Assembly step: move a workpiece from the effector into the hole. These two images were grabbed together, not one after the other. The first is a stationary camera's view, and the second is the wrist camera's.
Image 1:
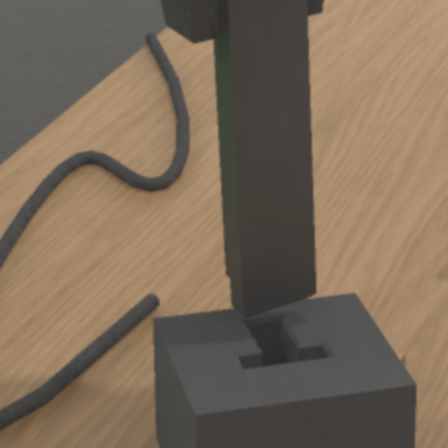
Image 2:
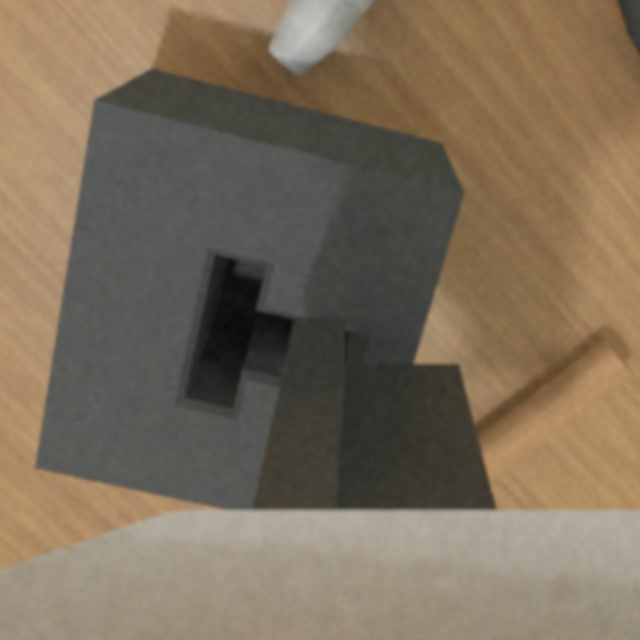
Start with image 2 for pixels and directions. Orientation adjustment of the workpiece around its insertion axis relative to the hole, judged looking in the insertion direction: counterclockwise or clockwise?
clockwise
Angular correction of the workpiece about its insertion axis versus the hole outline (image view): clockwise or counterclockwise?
clockwise
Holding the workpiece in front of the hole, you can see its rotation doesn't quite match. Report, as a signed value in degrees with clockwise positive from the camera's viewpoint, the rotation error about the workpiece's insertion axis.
-14 degrees
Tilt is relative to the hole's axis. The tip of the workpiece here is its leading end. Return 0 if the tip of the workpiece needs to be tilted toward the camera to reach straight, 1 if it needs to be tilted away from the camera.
0
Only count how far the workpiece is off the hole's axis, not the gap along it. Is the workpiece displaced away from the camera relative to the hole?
Yes
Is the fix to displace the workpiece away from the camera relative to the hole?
No
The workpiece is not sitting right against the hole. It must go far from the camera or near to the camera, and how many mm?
Near to the camera, by 2.0 mm.
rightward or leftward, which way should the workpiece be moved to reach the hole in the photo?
leftward
